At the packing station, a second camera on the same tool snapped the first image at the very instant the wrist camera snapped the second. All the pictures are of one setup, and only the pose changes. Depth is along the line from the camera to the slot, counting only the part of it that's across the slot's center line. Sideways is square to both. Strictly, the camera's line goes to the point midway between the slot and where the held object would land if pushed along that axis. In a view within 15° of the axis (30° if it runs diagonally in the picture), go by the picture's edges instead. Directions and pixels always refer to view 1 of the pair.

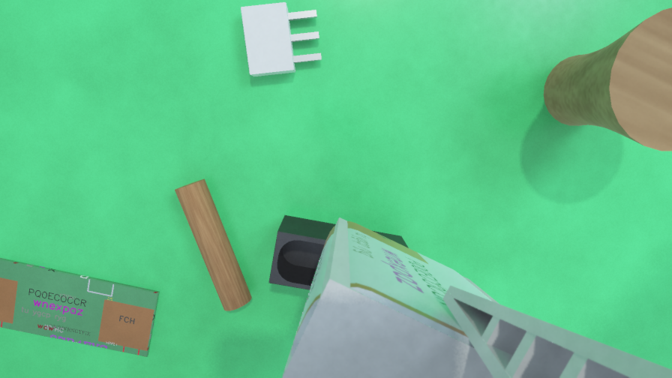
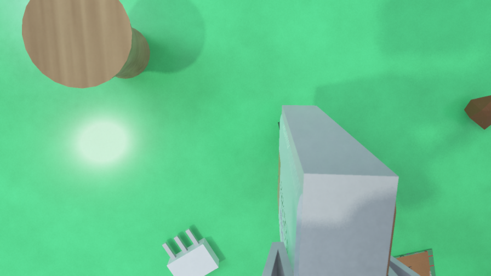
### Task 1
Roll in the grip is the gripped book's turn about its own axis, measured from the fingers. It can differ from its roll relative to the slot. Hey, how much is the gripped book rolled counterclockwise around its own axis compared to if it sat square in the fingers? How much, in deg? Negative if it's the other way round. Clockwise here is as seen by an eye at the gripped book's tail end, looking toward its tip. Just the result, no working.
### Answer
0.2
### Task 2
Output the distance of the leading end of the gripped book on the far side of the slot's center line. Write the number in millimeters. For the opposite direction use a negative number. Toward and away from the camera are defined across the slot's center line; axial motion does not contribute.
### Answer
-7.4
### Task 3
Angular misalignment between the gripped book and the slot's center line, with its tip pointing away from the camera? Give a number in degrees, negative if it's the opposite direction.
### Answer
8.5

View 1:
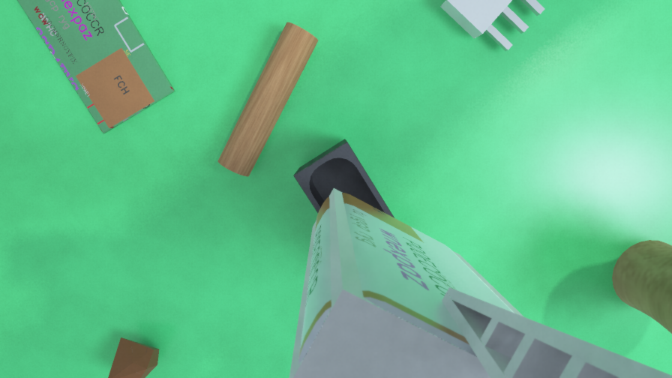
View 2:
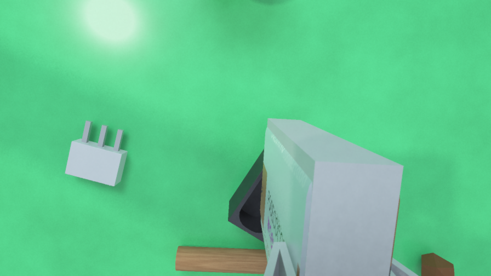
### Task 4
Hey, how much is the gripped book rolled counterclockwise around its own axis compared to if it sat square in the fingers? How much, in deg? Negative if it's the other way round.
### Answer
-2.8
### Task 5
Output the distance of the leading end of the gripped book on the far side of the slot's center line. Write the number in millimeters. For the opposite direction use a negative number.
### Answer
9.1
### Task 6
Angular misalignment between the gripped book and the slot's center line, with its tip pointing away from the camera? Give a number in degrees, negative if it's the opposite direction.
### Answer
0.1

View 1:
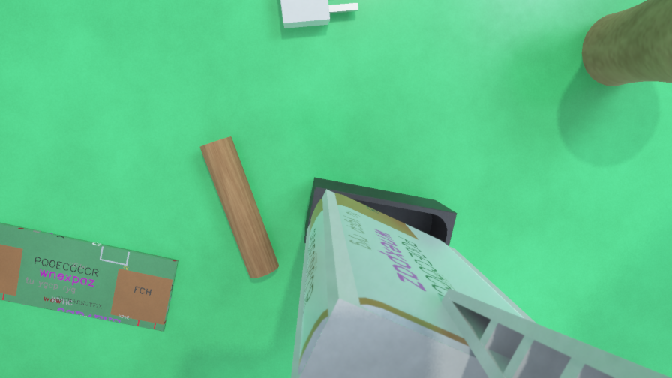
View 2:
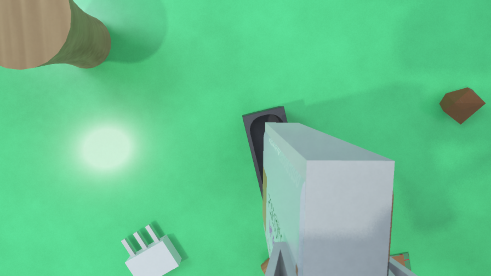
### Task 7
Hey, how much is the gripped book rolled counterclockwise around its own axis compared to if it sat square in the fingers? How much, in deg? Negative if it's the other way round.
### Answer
0.0
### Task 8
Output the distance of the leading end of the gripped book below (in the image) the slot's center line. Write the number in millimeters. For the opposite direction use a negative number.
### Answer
-0.8
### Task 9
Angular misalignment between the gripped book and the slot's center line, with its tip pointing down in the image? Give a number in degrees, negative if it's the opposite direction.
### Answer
0.1

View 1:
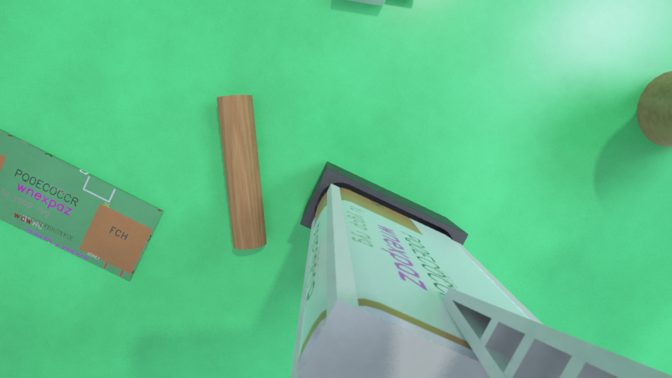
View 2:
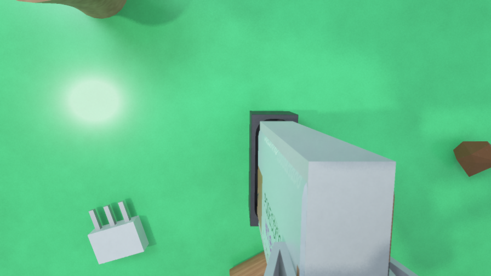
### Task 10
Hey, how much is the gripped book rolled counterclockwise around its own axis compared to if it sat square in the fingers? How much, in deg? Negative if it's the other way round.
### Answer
0.0
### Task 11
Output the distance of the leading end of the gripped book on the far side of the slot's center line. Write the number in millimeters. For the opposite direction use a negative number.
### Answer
0.1
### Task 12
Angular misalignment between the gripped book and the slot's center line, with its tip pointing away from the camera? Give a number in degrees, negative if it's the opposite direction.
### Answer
-1.6

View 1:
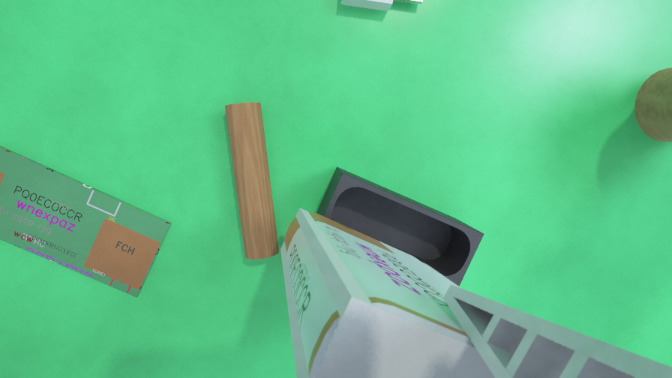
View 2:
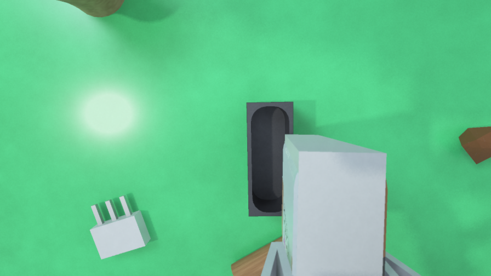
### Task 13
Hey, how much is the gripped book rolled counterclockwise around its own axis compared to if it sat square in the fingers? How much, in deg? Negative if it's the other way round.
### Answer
-0.3
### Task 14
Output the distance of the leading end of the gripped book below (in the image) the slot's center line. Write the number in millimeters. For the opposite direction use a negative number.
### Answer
10.1
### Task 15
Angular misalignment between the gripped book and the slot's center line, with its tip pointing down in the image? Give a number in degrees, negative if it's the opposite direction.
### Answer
2.4

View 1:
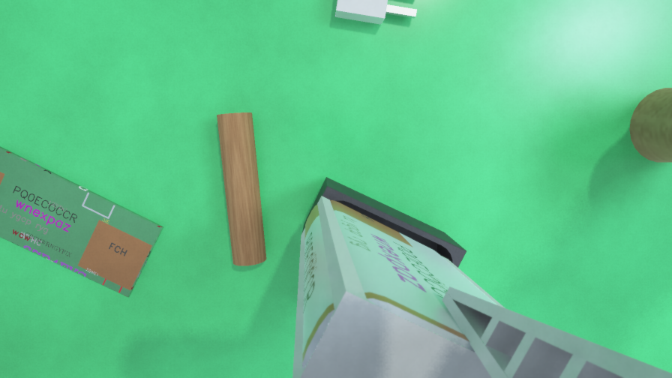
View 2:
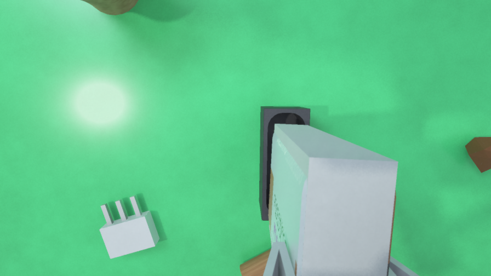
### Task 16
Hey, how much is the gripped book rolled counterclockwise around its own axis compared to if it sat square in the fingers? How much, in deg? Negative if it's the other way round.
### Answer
-2.0
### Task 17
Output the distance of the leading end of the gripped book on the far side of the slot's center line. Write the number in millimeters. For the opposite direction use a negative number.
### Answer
-4.3
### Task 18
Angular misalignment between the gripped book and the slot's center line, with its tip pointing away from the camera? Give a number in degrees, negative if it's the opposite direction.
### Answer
0.1
